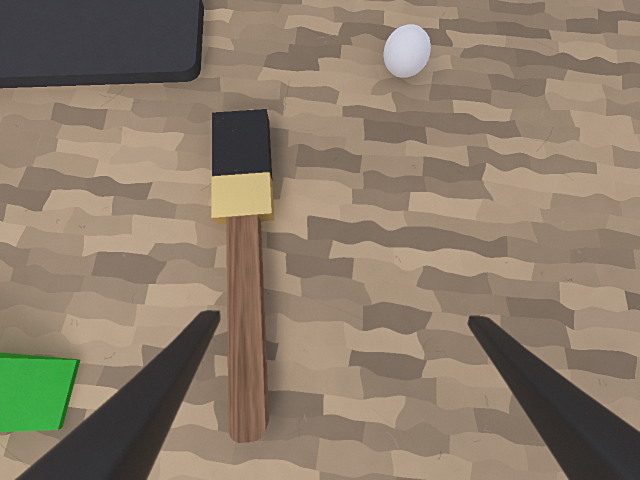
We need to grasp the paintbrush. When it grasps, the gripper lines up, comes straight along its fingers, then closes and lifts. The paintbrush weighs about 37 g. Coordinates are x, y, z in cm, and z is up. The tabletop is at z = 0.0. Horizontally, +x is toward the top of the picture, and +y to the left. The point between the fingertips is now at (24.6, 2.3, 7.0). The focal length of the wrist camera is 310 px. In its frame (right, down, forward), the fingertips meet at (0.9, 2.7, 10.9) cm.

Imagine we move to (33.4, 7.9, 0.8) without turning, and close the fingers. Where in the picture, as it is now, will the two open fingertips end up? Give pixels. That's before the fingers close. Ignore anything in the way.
(170, 170) and (312, 173)

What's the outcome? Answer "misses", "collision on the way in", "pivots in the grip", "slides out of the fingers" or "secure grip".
secure grip
